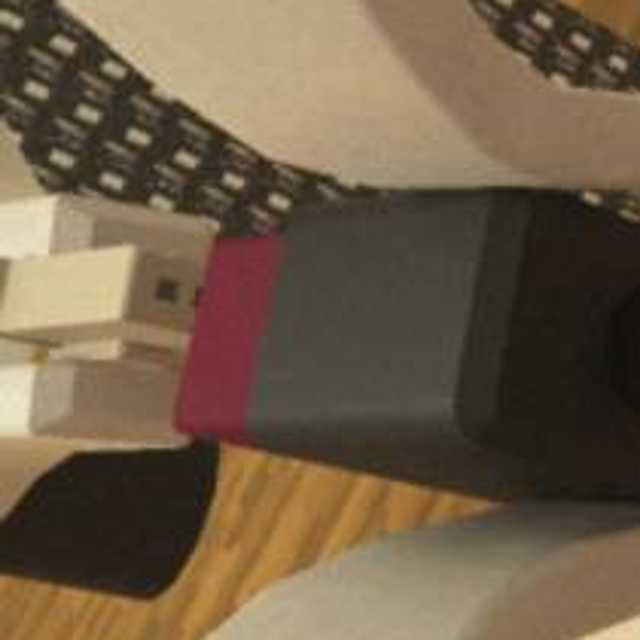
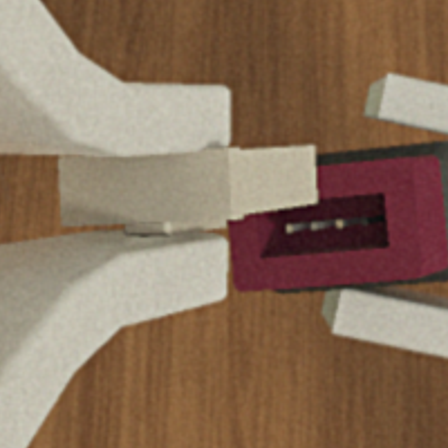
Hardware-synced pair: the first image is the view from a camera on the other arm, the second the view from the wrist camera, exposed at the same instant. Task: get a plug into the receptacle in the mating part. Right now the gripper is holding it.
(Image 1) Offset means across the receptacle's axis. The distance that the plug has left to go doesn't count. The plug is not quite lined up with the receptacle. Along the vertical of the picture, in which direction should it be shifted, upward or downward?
Downward
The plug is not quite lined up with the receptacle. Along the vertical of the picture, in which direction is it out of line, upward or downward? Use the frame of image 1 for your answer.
Upward
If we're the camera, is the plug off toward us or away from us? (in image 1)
away from us
